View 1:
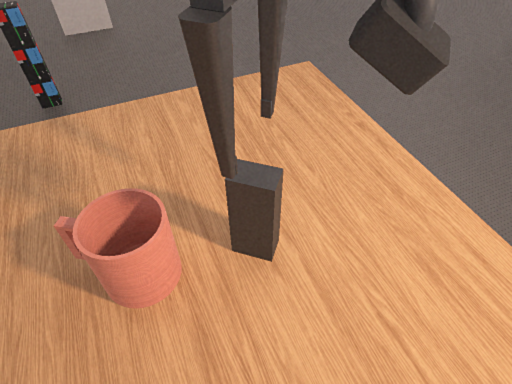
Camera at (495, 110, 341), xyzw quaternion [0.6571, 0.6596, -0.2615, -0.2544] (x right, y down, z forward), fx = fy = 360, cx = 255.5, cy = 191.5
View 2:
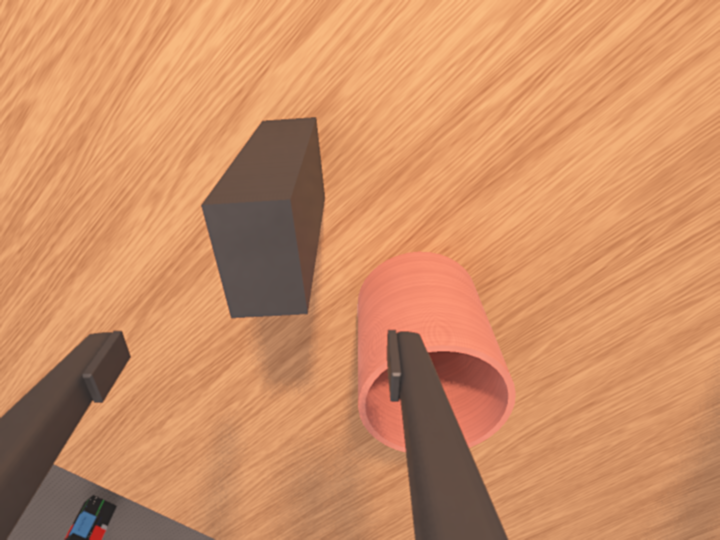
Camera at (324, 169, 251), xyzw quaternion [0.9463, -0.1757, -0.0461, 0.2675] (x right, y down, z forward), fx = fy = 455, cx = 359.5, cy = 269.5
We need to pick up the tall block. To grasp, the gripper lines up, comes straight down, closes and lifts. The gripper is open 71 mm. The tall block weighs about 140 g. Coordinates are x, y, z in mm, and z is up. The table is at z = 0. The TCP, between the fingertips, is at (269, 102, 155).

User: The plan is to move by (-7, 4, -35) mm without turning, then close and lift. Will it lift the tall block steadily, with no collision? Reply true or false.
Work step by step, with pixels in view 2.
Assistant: Open fingertips: (147, 271) and (357, 271)
Their height above the table: 120 mm
Way in: clear.
Between the pads: nothing. They close 7 mm short of it.
Answer: false
